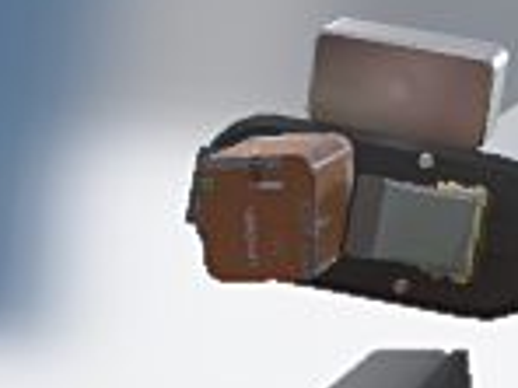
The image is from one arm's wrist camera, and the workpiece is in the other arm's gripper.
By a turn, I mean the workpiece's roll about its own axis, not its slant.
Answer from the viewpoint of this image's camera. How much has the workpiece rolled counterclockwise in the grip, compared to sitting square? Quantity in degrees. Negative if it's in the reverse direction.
+11.4
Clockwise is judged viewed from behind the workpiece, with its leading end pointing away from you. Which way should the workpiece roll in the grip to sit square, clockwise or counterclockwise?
counterclockwise
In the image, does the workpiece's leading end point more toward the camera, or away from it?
toward
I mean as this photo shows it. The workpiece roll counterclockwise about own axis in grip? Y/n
yes
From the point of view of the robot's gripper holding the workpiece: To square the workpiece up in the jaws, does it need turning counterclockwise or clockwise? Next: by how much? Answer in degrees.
11.4° counterclockwise
